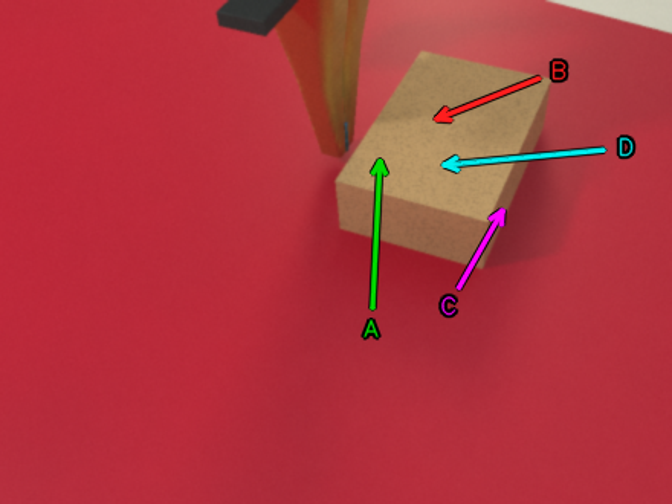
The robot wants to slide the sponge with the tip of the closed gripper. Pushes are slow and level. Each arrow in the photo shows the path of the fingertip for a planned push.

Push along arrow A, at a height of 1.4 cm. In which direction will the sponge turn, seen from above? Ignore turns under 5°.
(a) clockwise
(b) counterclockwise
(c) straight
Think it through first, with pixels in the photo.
The push goes from [372, 308] to [380, 161].
In the photo, it goes mostly up.
The center of mass is at [449, 151].
The push's line passes left of the center of mass.
Pushing up, left of the center of mass, turns it clockwise.
Answer: a
